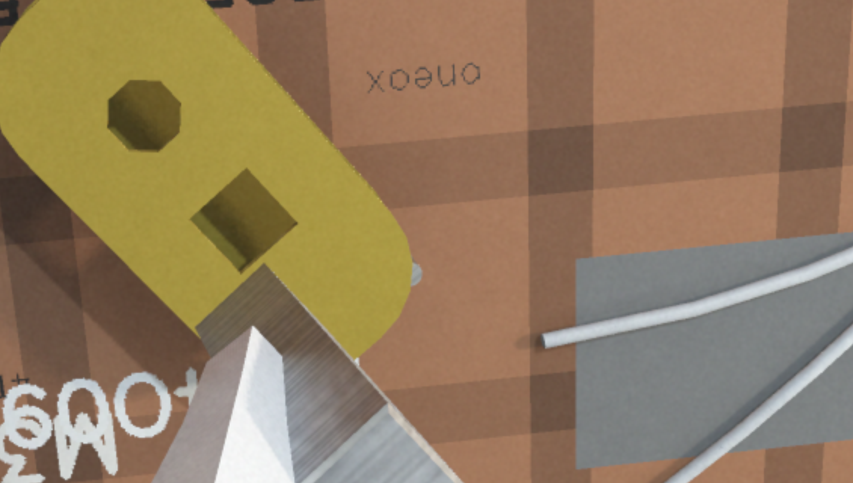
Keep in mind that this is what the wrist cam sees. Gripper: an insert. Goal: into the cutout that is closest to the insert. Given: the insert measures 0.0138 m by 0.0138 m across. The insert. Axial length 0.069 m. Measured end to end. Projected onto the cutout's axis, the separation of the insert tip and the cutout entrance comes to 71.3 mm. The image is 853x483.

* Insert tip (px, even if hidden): (259, 326)
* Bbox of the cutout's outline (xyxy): [188, 167, 298, 274]
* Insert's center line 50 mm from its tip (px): (338, 436)
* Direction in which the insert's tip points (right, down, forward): [-0.18, -0.24, 0.95]
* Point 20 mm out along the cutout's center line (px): (252, 249)
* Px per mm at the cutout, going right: 5.1
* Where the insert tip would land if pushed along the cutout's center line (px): (226, 208)
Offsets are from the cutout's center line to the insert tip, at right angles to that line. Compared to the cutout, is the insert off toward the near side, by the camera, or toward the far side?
Toward the near side, 3.6 mm.
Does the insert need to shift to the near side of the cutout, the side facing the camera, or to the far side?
far
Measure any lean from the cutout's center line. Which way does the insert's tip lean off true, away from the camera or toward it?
Away
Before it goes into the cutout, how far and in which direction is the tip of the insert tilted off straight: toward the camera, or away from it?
3° away from the camera
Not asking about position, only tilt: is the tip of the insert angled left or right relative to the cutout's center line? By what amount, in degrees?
Left, 6°
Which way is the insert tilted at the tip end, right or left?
Left
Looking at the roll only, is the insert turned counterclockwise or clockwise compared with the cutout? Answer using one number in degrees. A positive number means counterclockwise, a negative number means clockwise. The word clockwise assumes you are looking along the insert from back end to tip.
0
